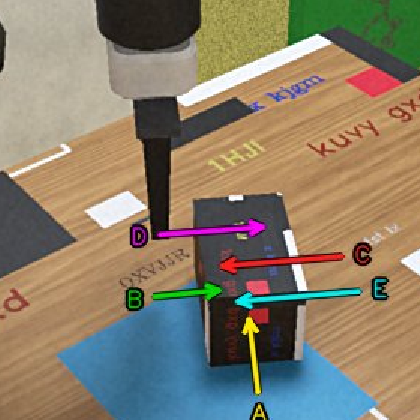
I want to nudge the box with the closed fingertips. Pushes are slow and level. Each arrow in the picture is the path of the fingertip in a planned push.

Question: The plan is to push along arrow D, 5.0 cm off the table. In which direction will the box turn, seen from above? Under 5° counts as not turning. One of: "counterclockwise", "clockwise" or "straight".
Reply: clockwise
